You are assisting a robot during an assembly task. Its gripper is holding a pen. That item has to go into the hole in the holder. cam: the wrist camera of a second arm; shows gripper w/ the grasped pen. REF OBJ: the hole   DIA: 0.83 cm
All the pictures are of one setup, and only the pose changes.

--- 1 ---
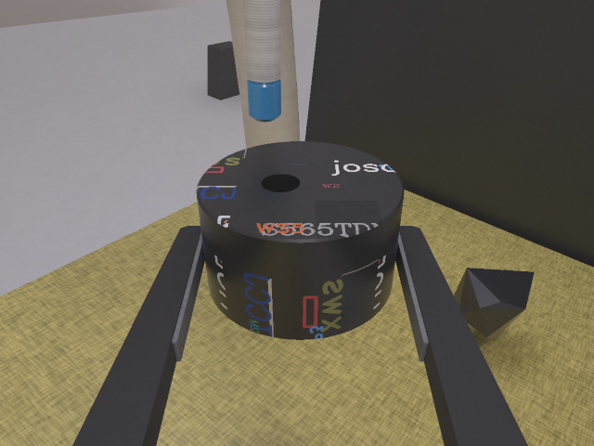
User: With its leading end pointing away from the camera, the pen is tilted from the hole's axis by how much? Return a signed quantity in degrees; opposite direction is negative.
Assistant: 2.7
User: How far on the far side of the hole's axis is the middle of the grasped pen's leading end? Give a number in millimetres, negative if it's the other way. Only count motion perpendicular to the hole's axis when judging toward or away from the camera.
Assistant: 18.7
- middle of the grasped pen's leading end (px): (264, 117)
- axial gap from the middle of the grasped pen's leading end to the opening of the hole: 7.7 mm

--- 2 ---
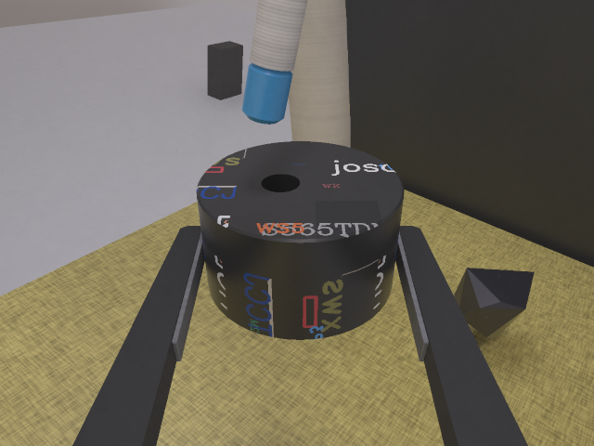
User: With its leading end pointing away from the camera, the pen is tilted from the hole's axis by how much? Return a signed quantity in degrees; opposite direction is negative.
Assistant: -2.4
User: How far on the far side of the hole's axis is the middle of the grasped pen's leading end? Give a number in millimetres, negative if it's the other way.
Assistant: -8.6
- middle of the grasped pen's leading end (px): (262, 118)
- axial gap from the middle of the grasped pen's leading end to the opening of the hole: 17.8 mm

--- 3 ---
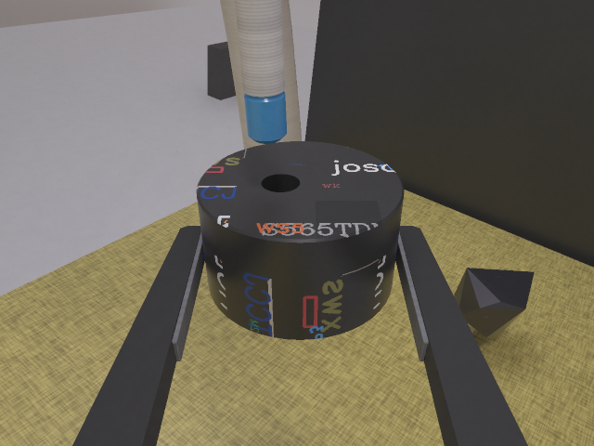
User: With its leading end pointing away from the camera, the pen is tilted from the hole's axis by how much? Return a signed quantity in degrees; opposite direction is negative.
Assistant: 2.0
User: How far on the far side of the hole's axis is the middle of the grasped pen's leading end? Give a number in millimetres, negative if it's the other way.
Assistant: -3.2
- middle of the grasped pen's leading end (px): (267, 137)
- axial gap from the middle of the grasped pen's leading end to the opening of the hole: 11.8 mm

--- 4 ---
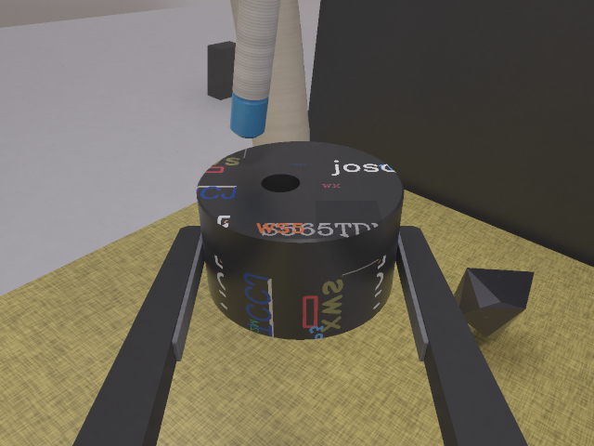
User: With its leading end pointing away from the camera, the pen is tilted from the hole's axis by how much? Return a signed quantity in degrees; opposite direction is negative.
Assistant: 8.6
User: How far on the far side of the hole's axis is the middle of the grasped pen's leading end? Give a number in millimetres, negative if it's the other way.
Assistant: 10.0
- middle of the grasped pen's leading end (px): (247, 131)
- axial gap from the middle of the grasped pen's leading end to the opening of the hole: 7.8 mm

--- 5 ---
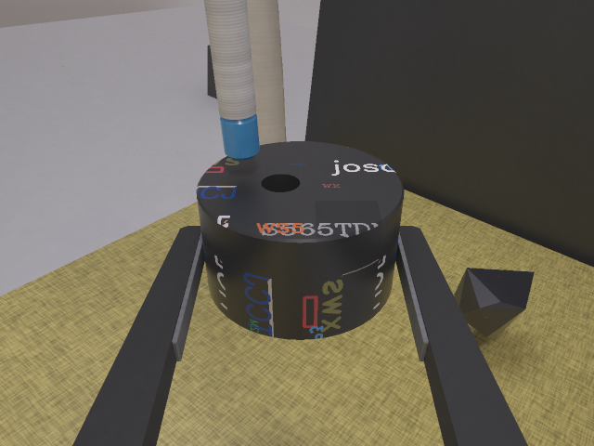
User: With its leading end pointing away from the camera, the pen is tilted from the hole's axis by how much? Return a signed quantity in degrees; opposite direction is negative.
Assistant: 2.0
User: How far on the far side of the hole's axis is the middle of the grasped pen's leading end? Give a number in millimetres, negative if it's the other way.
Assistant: 6.1
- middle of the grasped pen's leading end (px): (242, 154)
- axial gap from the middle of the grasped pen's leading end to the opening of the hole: 4.2 mm

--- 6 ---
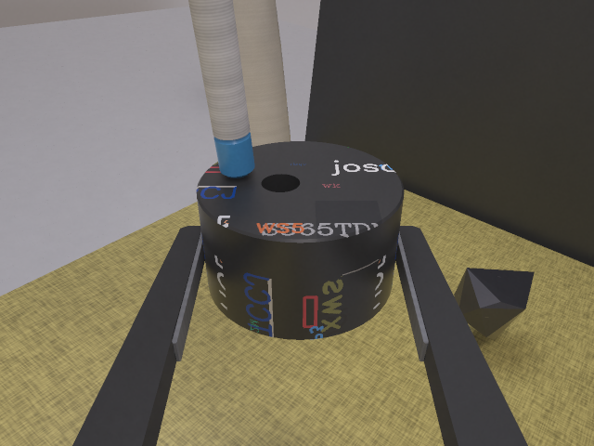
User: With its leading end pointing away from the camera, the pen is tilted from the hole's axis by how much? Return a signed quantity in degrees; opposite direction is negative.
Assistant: 4.4
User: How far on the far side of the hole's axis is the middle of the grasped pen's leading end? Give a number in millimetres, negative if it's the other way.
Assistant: 4.6
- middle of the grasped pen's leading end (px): (237, 171)
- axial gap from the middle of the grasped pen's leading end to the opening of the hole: 0.9 mm

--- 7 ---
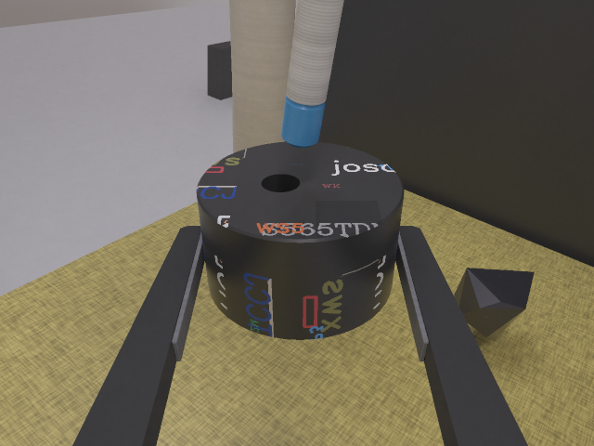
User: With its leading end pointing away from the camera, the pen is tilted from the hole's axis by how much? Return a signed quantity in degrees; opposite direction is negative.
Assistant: 6.0
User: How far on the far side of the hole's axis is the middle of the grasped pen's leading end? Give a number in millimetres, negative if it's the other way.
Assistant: -0.8
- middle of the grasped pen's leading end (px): (299, 140)
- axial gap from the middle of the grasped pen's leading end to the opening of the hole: 10.0 mm
